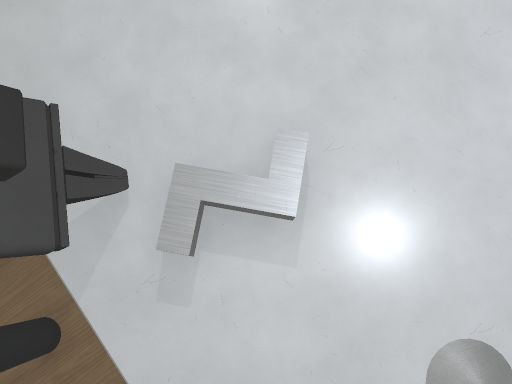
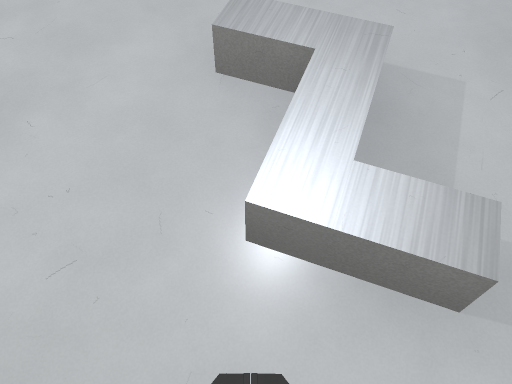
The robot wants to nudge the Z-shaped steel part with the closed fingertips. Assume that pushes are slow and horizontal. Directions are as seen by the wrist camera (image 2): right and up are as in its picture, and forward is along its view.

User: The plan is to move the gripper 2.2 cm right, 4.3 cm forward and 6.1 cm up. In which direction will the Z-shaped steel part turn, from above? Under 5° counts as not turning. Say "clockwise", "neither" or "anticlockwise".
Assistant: neither

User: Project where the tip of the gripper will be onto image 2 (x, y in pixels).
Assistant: [310, 163]
